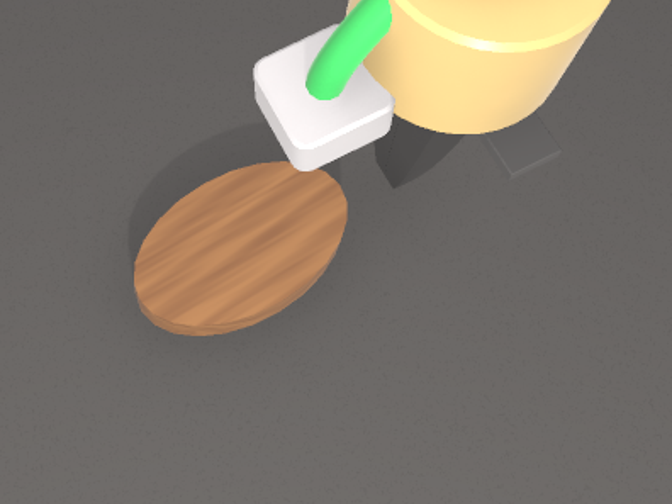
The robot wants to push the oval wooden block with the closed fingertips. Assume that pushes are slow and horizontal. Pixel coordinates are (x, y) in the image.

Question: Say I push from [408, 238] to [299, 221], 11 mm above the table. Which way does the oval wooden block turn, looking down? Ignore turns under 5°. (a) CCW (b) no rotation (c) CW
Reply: a

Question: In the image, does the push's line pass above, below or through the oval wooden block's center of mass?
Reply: Above it

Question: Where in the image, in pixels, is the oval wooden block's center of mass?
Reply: [241, 247]
